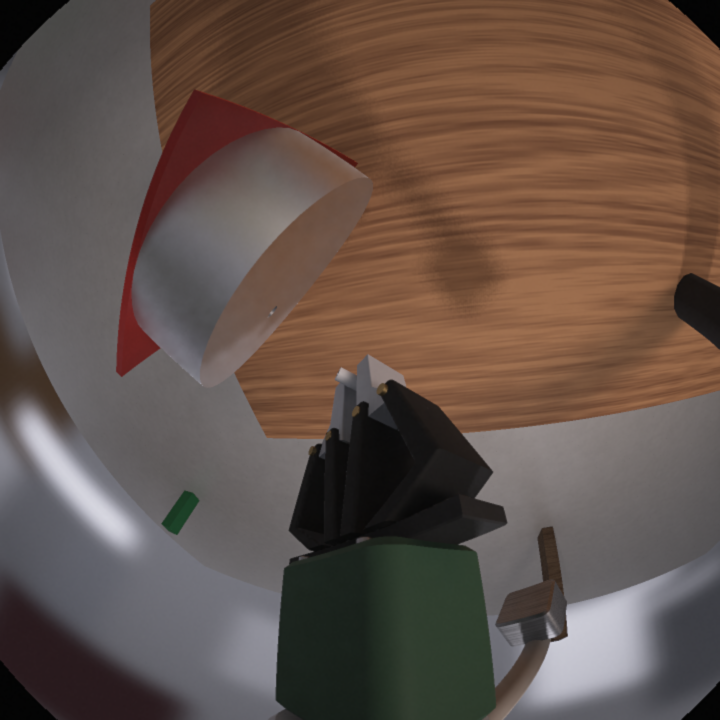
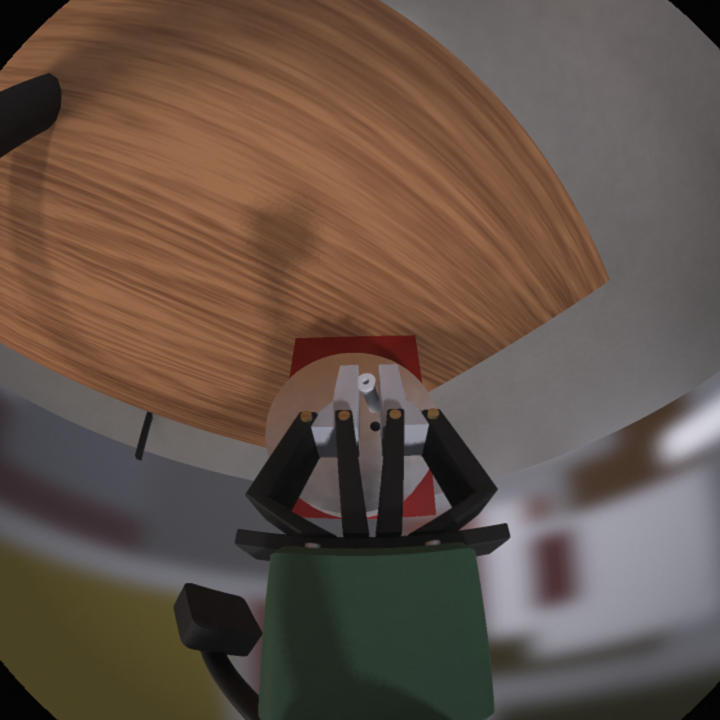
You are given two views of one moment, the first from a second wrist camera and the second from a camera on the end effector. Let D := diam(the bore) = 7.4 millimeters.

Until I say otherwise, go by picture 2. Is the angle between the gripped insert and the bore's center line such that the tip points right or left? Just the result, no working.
Right
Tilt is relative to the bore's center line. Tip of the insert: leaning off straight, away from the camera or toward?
Toward
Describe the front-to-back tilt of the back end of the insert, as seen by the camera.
Leaning away from the camera
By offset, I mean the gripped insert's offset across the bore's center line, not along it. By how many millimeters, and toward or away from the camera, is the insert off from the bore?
7 mm toward the camera.
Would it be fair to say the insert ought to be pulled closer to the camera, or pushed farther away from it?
pushed
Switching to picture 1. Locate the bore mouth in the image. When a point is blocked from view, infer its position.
(272, 311)
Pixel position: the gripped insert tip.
(337, 373)
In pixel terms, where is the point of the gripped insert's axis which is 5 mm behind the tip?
(347, 378)
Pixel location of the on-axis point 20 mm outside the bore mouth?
(303, 336)
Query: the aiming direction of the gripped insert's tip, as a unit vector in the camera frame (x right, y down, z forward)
[-0.88, -0.46, -0.15]
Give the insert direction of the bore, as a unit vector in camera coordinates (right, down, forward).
[-0.77, -0.62, -0.18]
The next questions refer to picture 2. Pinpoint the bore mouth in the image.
(375, 426)
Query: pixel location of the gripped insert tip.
(375, 407)
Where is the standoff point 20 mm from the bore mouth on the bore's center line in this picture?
(375, 413)
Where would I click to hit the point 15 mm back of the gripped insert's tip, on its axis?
(369, 392)
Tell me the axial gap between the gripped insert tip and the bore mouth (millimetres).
44 mm
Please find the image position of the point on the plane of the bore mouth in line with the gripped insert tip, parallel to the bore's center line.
(374, 436)
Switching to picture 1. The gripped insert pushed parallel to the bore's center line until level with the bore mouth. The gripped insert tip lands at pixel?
(265, 316)
